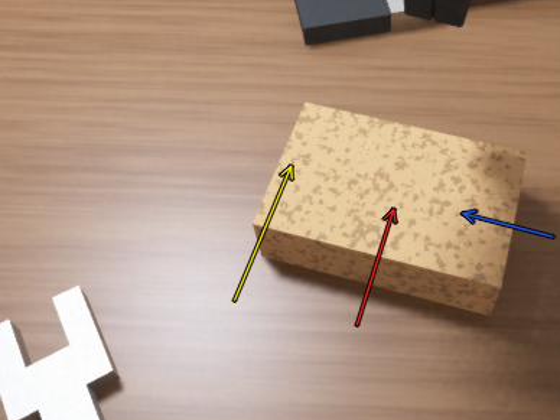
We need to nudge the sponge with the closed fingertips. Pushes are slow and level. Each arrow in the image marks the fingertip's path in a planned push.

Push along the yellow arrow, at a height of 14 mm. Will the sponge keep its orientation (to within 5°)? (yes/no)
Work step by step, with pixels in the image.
The push goes from [234, 300] to [291, 166].
In the image, it goes mostly up.
The center of mass is at [393, 204].
The push's line passes left of the center of mass.
Pushing up, left of the center of mass, turns it clockwise.
Answer: no
